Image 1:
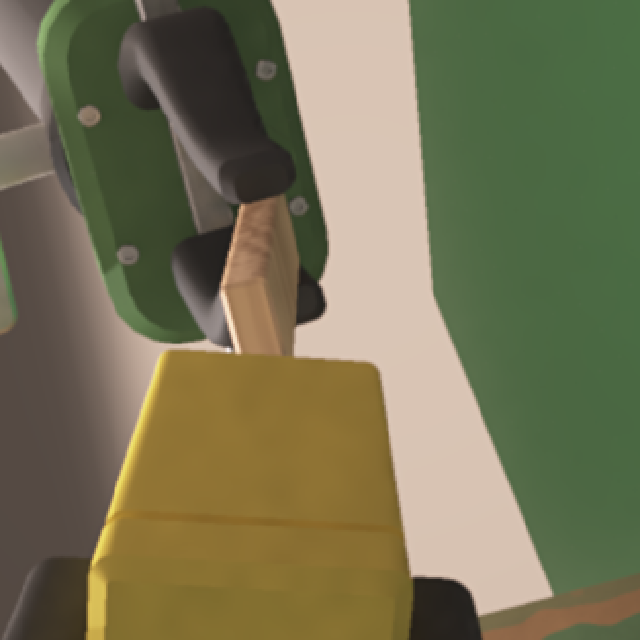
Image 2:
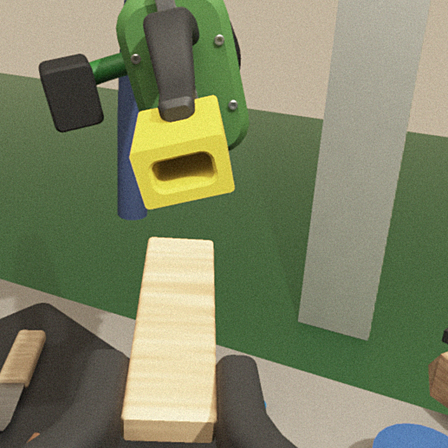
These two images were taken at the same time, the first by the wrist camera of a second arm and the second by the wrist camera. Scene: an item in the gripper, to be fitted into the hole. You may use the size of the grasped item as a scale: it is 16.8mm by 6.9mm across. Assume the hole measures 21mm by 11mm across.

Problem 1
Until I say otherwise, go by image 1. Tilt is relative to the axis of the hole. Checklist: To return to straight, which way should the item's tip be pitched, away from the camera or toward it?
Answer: The tip should be pitched 2° toward the camera.
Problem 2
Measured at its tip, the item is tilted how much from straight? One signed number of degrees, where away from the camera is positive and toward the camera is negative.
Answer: +2°
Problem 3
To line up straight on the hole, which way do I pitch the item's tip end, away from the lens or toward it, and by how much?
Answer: Toward the lens, 2°
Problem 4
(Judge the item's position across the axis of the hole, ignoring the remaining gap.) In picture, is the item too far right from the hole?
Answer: No
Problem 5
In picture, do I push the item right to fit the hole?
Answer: Yes
